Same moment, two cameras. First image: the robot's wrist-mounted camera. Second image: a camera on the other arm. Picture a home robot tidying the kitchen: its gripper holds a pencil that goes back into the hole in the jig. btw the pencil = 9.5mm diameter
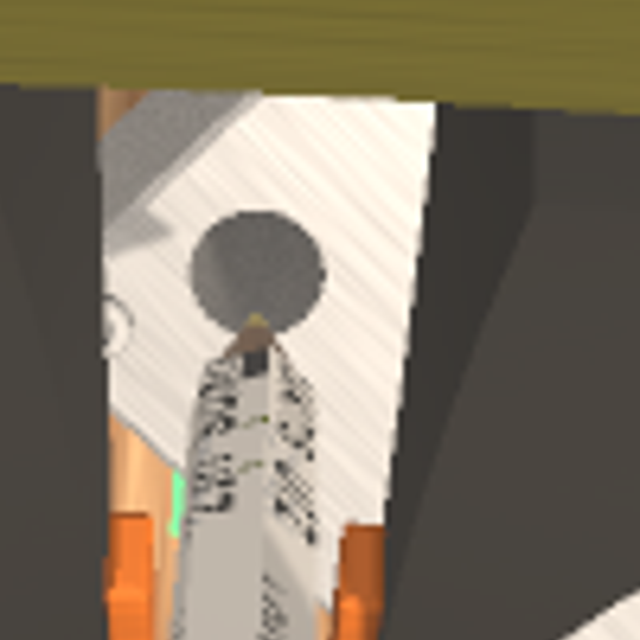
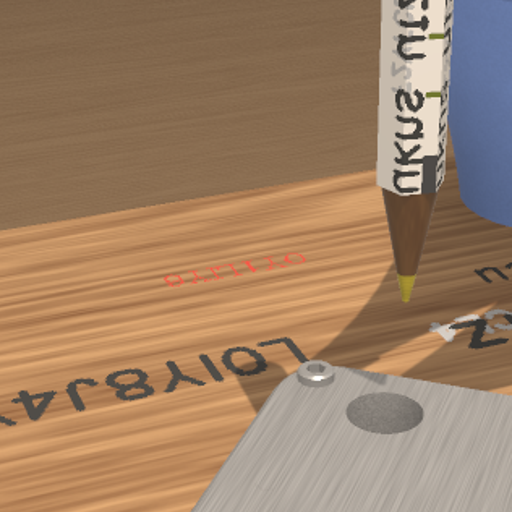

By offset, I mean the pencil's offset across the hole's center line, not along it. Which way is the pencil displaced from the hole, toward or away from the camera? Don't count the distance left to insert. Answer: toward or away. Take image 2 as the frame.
away
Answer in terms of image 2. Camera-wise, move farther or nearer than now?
Nearer
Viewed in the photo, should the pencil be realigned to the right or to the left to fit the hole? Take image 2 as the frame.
Left
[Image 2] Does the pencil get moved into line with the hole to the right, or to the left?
left
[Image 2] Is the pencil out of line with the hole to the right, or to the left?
right
